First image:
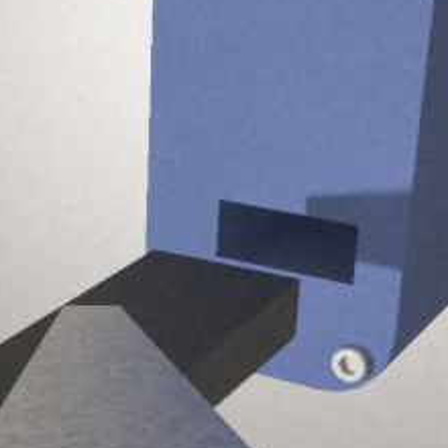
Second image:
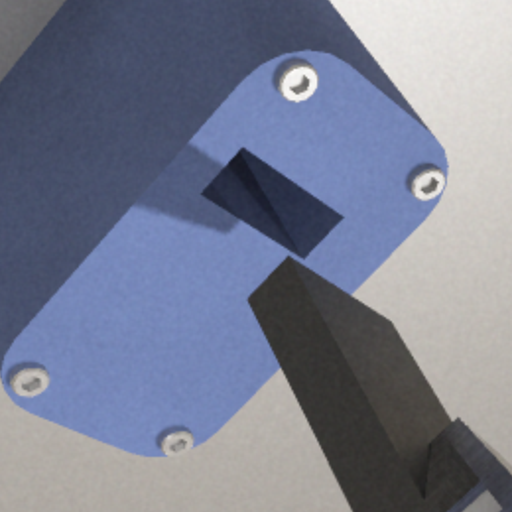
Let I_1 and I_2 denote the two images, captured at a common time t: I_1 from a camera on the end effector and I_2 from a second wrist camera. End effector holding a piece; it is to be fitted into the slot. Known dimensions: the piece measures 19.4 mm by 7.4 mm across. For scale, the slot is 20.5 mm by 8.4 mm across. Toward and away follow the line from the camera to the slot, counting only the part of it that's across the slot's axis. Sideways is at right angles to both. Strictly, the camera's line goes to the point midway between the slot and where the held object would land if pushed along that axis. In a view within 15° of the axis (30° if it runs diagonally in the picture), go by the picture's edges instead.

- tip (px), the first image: (224, 291)
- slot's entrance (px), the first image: (284, 241)
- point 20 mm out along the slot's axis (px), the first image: (218, 286)
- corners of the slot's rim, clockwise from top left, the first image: (219, 199), (358, 225), (353, 285), (216, 256)
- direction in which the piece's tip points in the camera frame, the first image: [0.53, -0.35, 0.78]
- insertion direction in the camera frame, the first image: [0.55, -0.34, 0.76]
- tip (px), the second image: (321, 309)
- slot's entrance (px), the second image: (274, 206)
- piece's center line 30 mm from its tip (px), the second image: (416, 480)
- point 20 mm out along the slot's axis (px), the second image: (329, 297)
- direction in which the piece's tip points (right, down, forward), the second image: [-0.38, -0.68, 0.62]
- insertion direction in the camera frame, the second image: [-0.40, -0.69, 0.61]
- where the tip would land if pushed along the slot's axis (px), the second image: (259, 203)
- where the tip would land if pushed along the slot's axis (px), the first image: (300, 238)
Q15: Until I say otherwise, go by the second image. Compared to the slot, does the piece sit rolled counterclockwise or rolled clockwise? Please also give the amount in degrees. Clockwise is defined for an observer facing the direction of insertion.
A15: 0 deg
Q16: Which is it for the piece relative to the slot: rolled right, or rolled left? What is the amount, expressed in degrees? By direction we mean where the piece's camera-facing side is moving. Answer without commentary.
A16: 0 deg
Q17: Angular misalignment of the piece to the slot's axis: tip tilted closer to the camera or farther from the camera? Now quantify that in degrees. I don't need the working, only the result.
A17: farther, 1 deg
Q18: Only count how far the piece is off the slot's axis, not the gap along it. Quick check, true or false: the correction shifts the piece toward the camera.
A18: False
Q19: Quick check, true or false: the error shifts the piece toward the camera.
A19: True
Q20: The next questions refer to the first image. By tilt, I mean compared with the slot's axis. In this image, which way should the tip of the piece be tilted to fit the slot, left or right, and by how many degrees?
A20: Right, 2 degrees
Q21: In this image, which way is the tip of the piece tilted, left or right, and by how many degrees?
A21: Left, 2 degrees
